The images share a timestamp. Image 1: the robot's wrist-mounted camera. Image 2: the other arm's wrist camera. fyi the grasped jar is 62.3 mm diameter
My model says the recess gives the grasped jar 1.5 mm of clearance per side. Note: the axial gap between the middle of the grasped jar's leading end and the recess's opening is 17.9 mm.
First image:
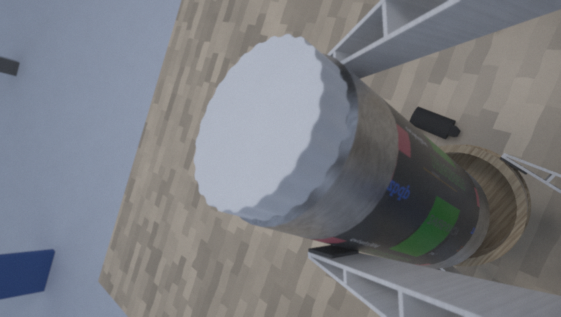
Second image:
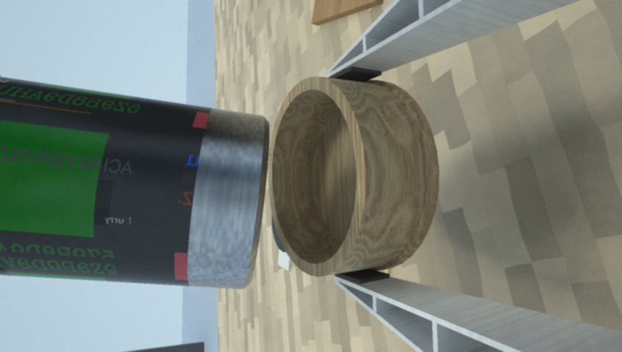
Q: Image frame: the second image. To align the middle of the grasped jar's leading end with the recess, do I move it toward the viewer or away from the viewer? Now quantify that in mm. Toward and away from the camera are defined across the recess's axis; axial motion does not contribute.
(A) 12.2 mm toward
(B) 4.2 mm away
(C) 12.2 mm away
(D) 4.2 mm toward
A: D
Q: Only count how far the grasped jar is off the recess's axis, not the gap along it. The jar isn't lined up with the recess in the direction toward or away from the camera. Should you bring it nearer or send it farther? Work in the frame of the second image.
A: Nearer
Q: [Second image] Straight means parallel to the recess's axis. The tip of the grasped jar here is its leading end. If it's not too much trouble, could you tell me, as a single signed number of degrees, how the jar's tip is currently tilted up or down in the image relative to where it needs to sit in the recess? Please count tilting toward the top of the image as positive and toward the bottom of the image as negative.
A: -9°
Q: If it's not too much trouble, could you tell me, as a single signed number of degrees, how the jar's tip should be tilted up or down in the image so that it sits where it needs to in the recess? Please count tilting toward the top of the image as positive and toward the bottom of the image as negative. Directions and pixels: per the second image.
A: +9°
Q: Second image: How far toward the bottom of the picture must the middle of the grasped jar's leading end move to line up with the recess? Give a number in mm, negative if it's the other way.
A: -8.5
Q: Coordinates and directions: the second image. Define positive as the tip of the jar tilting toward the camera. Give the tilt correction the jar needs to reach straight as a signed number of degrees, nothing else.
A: -18
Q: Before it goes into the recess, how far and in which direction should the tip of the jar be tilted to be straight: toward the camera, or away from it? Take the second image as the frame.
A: 18° away from the camera
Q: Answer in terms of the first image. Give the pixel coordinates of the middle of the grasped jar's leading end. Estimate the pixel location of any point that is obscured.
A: [430, 214]
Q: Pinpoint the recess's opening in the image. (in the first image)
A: [452, 204]
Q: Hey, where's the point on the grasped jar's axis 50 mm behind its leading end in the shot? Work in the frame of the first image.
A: [389, 192]
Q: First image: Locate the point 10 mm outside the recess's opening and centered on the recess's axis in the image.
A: [449, 206]
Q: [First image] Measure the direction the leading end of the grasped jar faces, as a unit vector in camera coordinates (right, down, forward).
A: [0.69, 0.32, 0.65]
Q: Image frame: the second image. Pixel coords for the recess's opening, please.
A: [305, 176]
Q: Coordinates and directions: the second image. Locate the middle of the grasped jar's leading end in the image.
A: [258, 201]
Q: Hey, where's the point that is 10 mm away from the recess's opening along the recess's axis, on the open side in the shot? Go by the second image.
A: [281, 177]
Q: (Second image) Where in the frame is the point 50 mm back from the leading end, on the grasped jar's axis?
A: [111, 186]
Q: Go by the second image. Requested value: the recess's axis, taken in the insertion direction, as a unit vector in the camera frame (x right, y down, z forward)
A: [0.87, -0.02, 0.49]
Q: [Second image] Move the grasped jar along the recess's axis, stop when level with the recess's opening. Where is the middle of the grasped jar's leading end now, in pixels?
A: [301, 199]
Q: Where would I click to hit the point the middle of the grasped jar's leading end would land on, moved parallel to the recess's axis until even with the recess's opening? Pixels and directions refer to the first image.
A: [437, 210]
